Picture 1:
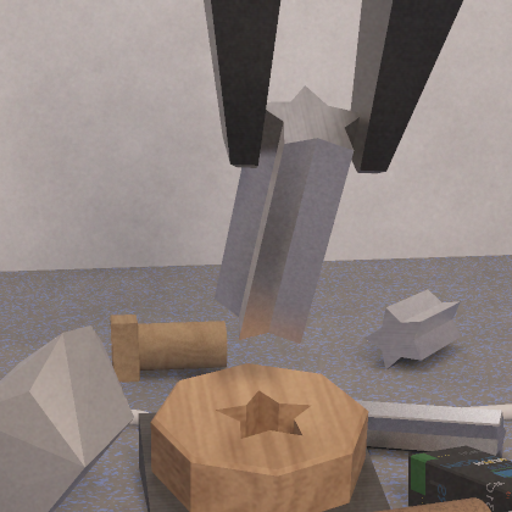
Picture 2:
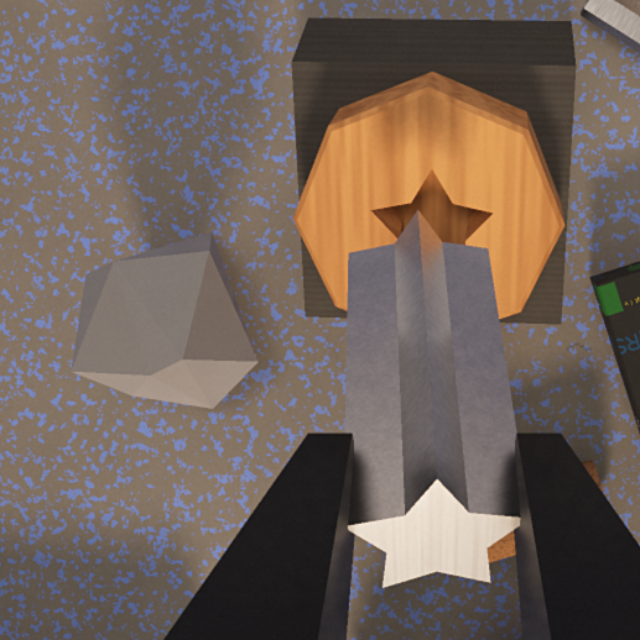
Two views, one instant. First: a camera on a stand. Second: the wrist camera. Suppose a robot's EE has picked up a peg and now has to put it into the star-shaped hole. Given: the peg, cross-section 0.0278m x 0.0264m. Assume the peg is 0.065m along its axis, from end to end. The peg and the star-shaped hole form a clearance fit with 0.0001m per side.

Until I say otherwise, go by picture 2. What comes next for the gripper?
Tilt the peg's rear end 9.6 degrees left and 15.4 degrees toward the camera, pivoting on its tip. Shift the peg 1.2 mm right and 3.4 mm away from the camera. Then push it straight in.
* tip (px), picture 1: [264, 312]
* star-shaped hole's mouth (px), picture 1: [265, 415]
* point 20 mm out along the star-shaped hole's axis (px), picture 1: [267, 353]
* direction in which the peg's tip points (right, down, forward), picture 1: [-0.22, 0.71, 0.67]
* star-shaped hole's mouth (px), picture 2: [431, 230]
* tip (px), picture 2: [418, 268]
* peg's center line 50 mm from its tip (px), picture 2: [431, 463]
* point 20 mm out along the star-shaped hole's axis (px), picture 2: [425, 263]
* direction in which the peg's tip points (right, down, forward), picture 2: [-0.05, -0.64, 0.77]
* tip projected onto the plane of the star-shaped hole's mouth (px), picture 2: [429, 216]
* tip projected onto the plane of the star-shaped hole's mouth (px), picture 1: [262, 409]
